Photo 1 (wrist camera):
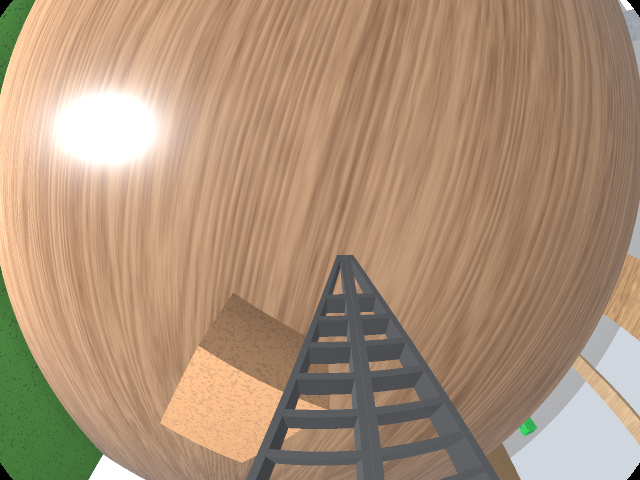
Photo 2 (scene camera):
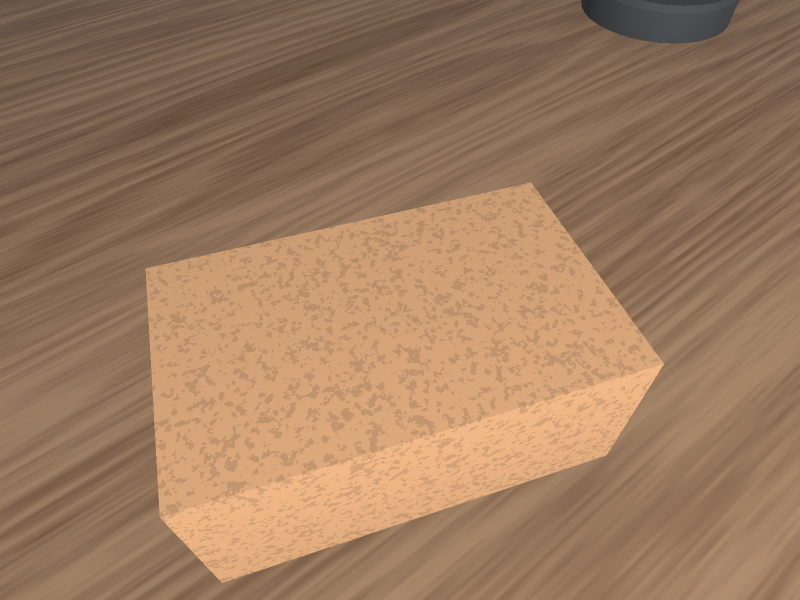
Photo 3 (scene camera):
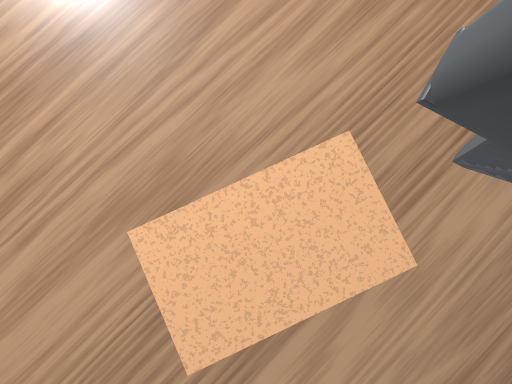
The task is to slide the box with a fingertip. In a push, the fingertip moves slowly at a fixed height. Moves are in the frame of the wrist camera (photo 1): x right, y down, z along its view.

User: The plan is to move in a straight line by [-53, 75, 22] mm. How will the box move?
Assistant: It slides along with almost no turn.

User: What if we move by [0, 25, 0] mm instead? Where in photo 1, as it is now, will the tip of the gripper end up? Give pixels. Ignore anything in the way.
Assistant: [344, 312]
